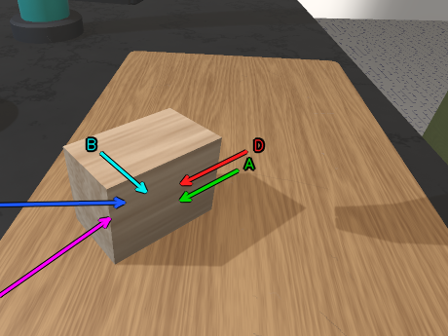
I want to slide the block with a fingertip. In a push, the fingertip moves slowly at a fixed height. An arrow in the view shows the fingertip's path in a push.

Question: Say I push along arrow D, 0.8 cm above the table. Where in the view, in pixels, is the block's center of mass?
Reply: [144, 180]

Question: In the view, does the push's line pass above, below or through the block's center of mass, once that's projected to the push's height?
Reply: Through it

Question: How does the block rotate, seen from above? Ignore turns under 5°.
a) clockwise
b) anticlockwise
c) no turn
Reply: c
